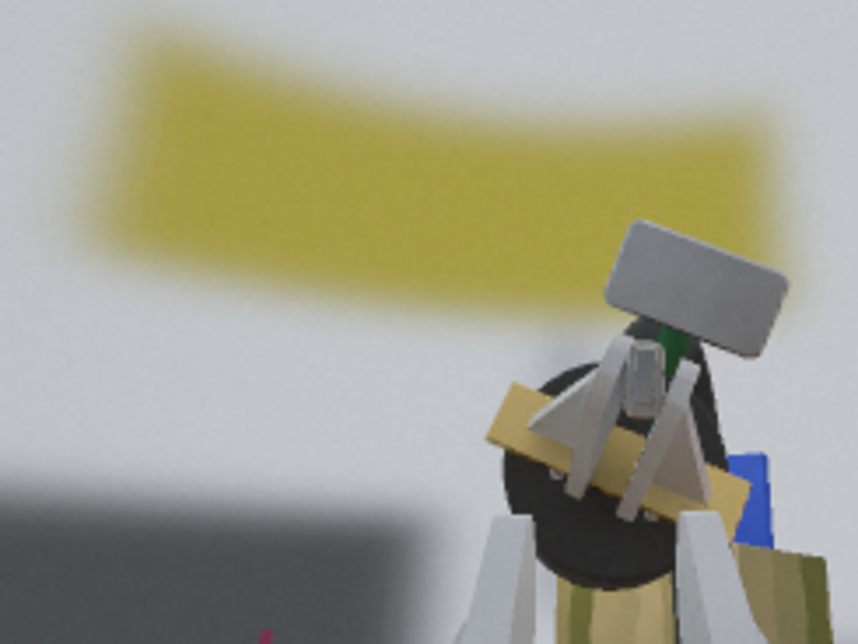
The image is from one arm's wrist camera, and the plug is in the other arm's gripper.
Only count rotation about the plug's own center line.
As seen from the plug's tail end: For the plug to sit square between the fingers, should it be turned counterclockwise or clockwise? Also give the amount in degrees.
Counterclockwise, 19°
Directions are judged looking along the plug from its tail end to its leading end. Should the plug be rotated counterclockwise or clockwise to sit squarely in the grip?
Counterclockwise
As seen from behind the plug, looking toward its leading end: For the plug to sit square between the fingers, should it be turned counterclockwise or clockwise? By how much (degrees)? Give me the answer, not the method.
Counterclockwise, 19°
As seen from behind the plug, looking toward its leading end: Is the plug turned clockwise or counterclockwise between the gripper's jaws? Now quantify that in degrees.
Clockwise, 19°
